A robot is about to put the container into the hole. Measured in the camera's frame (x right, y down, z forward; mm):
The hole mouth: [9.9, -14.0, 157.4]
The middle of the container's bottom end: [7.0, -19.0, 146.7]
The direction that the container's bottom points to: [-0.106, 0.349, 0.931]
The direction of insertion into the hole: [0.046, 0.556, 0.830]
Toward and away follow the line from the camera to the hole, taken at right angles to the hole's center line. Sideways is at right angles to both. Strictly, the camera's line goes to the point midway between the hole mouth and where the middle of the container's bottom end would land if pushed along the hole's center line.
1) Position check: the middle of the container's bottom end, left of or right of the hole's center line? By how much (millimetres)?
left, 2.3 mm

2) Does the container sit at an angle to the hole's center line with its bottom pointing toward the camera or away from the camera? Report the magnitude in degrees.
away, 13°

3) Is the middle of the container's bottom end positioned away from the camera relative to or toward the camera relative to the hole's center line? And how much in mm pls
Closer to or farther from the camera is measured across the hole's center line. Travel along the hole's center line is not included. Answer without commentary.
toward, 1.9 mm

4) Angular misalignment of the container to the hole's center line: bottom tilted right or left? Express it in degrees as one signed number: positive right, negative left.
-9
